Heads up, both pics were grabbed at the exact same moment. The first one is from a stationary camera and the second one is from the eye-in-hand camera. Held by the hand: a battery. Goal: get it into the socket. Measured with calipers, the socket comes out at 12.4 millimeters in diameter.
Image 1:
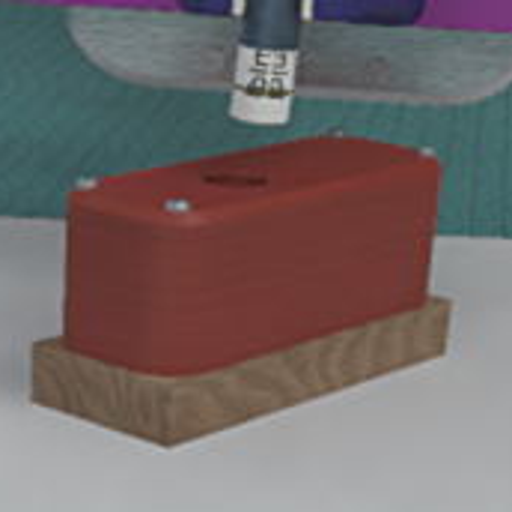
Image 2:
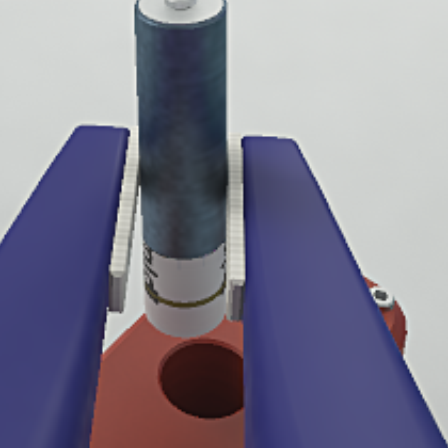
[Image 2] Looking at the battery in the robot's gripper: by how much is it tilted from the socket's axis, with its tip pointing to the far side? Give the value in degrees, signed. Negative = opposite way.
1
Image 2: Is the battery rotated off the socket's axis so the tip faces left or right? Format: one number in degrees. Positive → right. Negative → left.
4
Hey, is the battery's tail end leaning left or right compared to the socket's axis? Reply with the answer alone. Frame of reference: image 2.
left
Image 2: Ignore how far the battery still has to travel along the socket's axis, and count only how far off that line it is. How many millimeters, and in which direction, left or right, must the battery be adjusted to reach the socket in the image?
3.4 mm, right
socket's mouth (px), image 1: (235, 179)
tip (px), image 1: (258, 119)
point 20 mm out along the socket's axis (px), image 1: (243, 65)
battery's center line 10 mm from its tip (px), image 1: (266, 61)
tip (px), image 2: (185, 308)
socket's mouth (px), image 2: (207, 376)
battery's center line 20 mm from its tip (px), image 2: (183, 180)
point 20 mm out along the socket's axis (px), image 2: (216, 255)
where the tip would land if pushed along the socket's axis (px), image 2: (181, 373)
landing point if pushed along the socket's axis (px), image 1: (253, 180)
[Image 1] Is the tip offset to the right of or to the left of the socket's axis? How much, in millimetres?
right, 3.4 mm
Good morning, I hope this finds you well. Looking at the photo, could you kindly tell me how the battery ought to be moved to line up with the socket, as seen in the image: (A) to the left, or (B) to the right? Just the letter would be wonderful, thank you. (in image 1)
A
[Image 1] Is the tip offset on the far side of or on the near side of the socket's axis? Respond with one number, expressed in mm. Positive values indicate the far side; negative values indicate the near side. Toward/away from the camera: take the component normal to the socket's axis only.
-0.6
